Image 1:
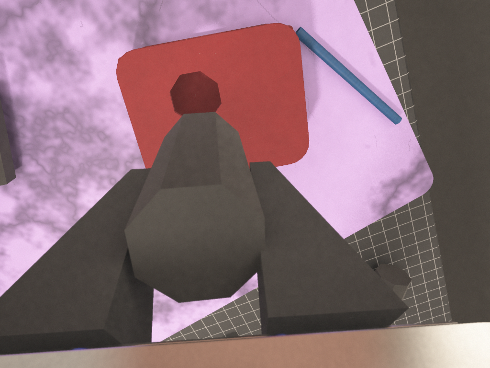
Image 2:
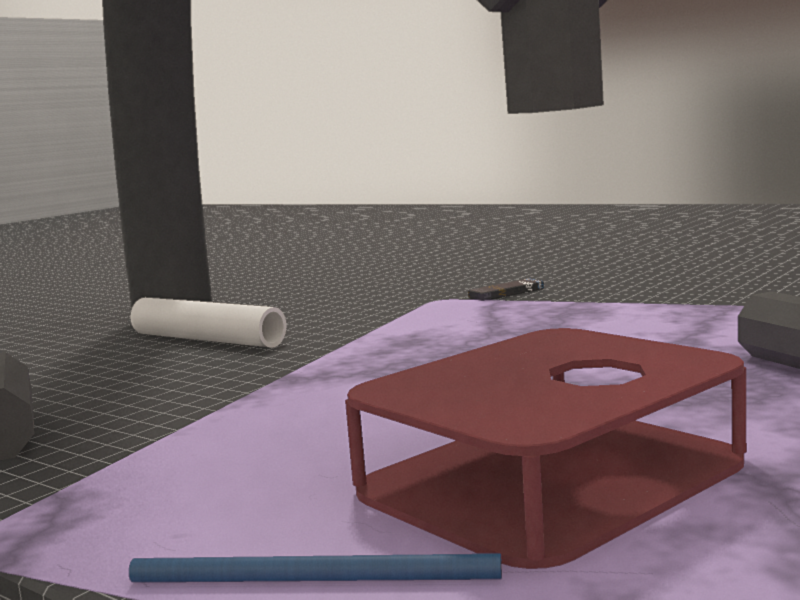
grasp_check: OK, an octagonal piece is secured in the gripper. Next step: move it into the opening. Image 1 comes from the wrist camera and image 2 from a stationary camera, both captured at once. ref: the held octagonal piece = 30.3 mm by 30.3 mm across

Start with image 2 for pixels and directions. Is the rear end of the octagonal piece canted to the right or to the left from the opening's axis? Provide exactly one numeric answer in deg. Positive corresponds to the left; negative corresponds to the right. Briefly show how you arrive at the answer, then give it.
Tip at (556, 108)
30 mm back along its center line: (550, 13)
If it were straight, that would be at (551, 13)
The difference has a component of 1.5 px to the left
At about 3.19 px/mm, that's 1.5 / 3.19 = 0.5 mm
Its rear end leans asin(0.5 / 30) = 1° that way, so its tip points to the right
Answer: 1

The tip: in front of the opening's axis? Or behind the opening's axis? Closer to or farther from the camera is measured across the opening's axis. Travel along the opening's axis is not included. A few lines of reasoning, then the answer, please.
Tip at (556, 108), opening at (596, 371)
Gap along the axis ≈ 89.5 mm
Pushed straight in, it lands at (567, 374)
Its miss has a component of 1.8 px toward the viewer
Scale that way ≈ 0.82 px/mm
Offset = 1.8 / 0.82 = 2.2 mm
Answer: In front

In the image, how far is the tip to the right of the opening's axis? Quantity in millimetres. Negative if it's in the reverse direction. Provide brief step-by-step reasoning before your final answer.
Tip at (556, 108), opening at (596, 371)
Gap along the axis ≈ 89.5 mm
Pushed straight in, it lands at (567, 374)
Its miss has a component of 28.9 px to the left
Scale that way ≈ 2.96 px/mm
Offset = 28.9 / 2.96 = 9.8 mm
Answer: -9.8

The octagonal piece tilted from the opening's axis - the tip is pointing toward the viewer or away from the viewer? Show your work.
If it were straight, the octagonal piece would be seen about 89° from end-on
It's seen about 87° from end-on
Its rear end leans 89 - 87 = 2° toward the viewer, so its tip points away from the viewer
Answer: Away
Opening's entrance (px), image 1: (195, 97)
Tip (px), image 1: (203, 149)
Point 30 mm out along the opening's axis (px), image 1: (192, 107)
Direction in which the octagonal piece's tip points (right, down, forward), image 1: [-0.10, -0.40, 0.91]
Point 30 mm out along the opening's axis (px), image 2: (593, 286)
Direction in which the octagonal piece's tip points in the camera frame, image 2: [0.10, 0.97, 0.23]
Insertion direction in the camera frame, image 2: [0.08, 0.98, 0.20]
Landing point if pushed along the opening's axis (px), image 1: (209, 104)

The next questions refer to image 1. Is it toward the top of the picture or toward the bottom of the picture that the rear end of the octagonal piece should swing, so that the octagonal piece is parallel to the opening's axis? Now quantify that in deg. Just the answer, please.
1° down

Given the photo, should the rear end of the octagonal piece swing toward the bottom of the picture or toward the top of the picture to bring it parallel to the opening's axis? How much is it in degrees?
1° down

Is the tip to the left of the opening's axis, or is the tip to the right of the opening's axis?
Right
